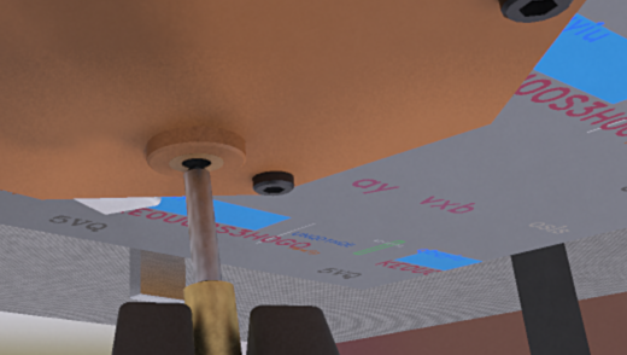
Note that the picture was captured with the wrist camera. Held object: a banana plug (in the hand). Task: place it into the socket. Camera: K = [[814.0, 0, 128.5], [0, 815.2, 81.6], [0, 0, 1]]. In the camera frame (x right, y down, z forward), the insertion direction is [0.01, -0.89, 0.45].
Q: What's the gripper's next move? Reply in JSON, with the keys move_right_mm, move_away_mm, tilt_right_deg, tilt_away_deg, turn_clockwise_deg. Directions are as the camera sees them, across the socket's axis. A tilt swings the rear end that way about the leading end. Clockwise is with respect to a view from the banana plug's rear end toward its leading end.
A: {"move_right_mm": 0.1, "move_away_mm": -2.4, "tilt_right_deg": -4, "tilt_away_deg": 5, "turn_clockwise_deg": 0}
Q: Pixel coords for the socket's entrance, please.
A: x=196, y=163
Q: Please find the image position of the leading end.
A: x=196, y=170
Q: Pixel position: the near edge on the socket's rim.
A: x=196, y=157
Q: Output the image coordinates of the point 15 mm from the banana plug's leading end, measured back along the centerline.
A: x=206, y=267
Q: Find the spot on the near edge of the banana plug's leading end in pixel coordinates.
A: x=196, y=166
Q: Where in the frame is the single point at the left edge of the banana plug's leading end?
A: x=186, y=171
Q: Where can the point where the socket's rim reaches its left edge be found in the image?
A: x=181, y=163
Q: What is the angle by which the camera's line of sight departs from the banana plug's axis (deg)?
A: 65
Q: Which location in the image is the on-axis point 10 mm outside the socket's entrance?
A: x=198, y=229
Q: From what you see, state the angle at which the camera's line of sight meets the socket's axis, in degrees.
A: 69
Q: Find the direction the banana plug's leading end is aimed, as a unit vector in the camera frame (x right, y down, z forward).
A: [-0.05, -0.85, 0.52]
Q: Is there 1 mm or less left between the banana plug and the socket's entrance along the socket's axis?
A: yes
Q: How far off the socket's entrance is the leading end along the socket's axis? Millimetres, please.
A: 0.3 mm
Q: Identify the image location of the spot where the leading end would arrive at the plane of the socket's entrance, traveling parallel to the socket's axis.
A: x=196, y=168
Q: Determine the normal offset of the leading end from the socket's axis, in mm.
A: 2.4
